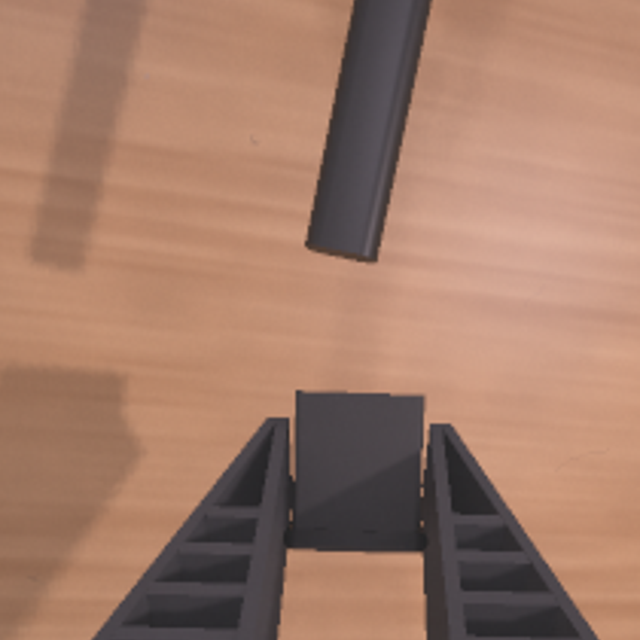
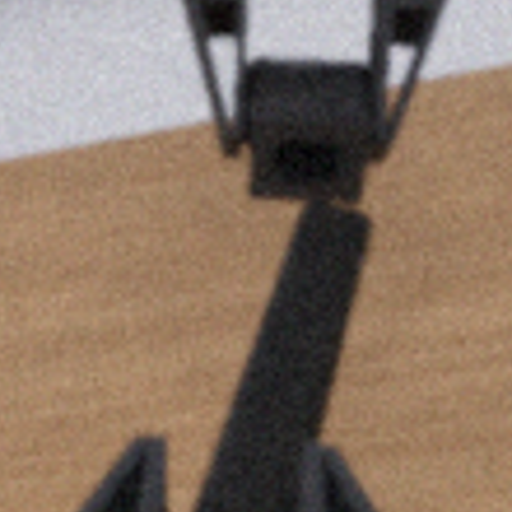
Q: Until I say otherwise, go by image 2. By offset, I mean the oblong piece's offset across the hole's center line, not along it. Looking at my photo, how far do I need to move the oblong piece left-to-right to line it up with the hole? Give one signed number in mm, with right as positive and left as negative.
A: -3.8 mm

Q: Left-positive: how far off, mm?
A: -3.8 mm

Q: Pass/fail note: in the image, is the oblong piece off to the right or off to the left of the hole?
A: Off to the right

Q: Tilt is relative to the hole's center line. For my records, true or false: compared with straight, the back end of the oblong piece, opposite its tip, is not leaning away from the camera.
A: True

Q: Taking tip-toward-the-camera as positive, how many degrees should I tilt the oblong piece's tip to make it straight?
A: 2 degrees

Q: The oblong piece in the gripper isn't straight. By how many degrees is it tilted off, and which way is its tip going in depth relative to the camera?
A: 2°, tip away from the camera

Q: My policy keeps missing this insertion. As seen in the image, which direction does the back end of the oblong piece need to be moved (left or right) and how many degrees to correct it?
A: Right, 10 degrees
